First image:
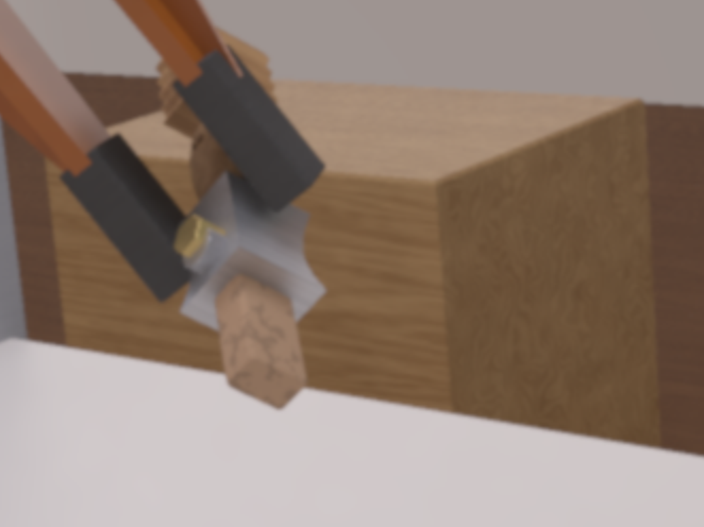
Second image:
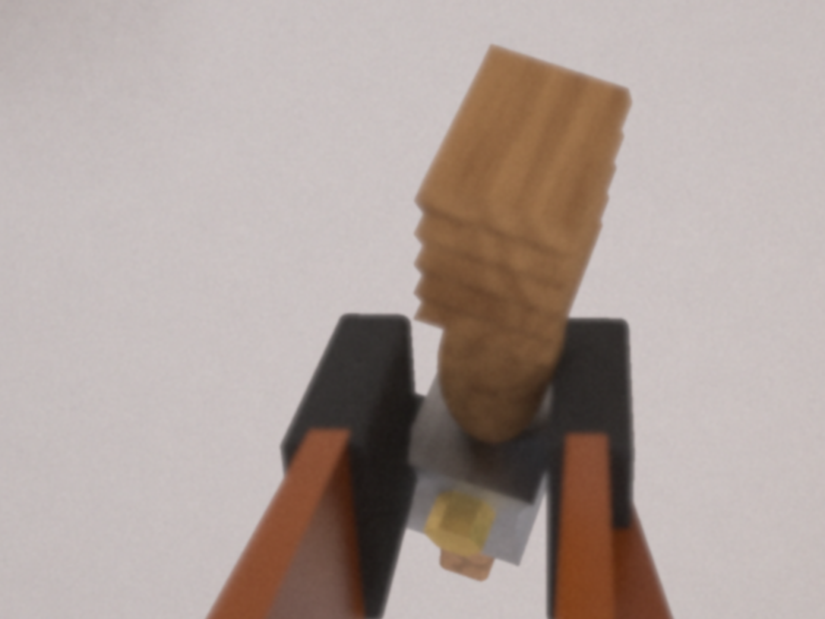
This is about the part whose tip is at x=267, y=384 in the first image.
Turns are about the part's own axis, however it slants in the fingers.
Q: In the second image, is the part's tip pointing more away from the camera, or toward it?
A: Away
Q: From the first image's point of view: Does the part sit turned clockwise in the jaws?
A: No
